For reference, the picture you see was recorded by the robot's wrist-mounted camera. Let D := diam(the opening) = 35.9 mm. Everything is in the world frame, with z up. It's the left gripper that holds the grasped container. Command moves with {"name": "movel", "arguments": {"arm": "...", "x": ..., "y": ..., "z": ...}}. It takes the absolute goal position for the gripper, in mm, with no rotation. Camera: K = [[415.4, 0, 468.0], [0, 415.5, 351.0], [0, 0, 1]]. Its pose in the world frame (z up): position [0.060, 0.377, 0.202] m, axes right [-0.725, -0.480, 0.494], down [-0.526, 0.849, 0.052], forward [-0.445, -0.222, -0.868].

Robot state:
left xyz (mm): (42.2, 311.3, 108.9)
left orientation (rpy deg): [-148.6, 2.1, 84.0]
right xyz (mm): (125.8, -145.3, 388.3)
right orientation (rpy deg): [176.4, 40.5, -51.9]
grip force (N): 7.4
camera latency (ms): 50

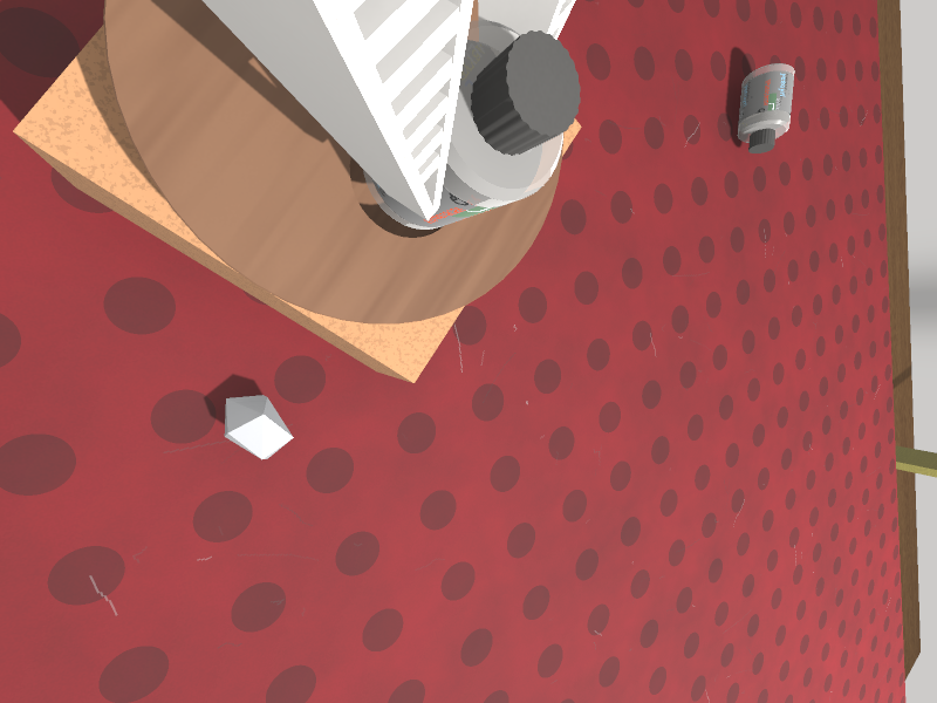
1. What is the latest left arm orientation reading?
[-148.6, 2.1, 84.0]
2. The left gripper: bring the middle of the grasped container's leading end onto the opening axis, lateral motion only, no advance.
{"name": "movel", "arguments": {"arm": "left", "x": 42.5, "y": 313.0, "z": 108.7}}
